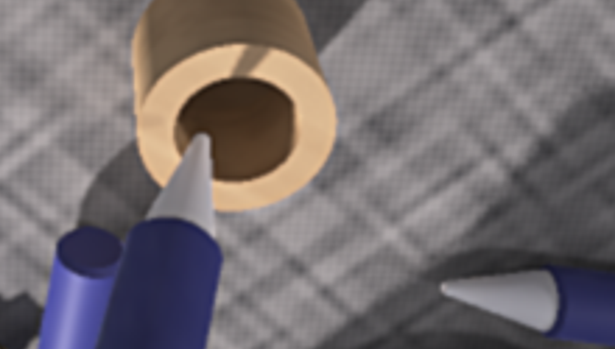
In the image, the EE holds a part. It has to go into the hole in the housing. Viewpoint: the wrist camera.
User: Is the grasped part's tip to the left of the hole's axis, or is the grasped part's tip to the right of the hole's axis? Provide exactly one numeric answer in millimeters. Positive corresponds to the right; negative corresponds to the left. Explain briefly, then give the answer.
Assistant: Tip at (201, 138), hole at (237, 130)
Gap along the axis ≈ 3.2 mm
Pushed straight in, it lands at (199, 123)
Its miss has a component of 35.9 px to the left
Scale that way ≈ 8.16 px/mm
Offset = 35.9 / 8.16 = 4.4 mm
Answer: -4.4

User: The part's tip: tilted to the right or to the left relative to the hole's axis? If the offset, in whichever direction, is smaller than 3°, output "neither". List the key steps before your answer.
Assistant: Tip at (201, 138)
20 mm back along its center line: (168, 275)
If it were straight, that would be at (219, 255)
The difference has a component of 54.1 px to the left
At about 9.61 px/mm, that's 54.1 / 9.61 = 5.6 mm
Its tail end leans asin(5.6 / 20) = 16° that way, so its tip points to the right
Answer: right

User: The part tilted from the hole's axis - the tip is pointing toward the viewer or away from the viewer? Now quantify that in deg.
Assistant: 7° toward

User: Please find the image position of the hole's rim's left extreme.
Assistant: (174, 141)

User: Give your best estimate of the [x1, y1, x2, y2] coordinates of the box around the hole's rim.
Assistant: [173, 76, 301, 182]

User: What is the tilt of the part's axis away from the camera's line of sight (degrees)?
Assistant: 46
